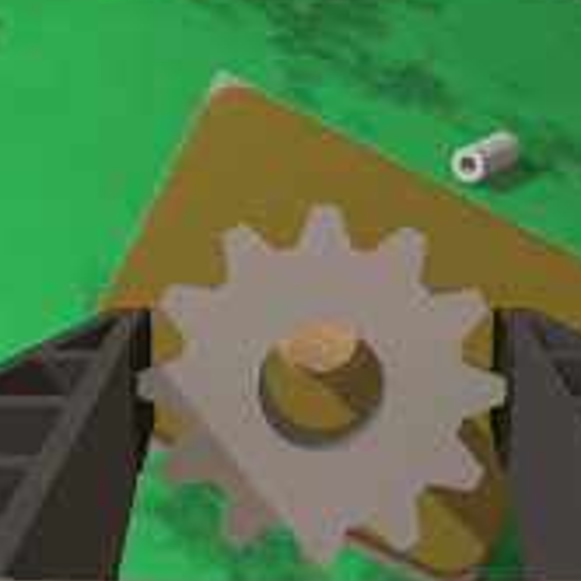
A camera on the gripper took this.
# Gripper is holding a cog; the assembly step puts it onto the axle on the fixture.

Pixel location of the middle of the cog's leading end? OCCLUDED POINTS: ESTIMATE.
(321, 373)
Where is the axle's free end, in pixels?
(323, 337)
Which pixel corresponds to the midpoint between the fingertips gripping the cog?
(322, 365)
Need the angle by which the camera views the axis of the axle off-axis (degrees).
4
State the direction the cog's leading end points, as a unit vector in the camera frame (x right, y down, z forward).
[0.00, 0.08, 1.00]
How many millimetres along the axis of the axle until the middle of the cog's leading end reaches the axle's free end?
Unclear from nearly end-on: about 18 to 39 mm. A side view would help.
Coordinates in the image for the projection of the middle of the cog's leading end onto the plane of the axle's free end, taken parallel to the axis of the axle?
(318, 359)
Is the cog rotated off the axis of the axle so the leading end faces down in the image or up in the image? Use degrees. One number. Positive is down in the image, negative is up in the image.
1
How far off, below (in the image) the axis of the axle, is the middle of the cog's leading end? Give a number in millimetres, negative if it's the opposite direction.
3.2
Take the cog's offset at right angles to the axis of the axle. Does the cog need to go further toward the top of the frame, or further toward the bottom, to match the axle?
Further toward the top
